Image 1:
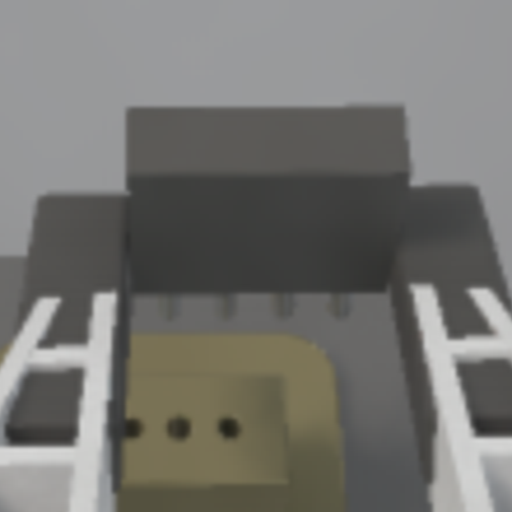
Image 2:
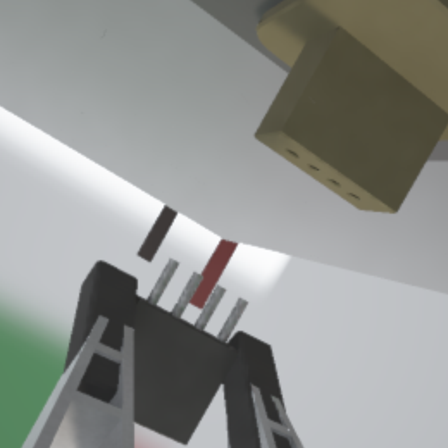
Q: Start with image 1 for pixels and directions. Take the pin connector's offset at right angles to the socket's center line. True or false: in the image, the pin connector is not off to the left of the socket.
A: True
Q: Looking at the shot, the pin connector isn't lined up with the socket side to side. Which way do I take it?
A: Left
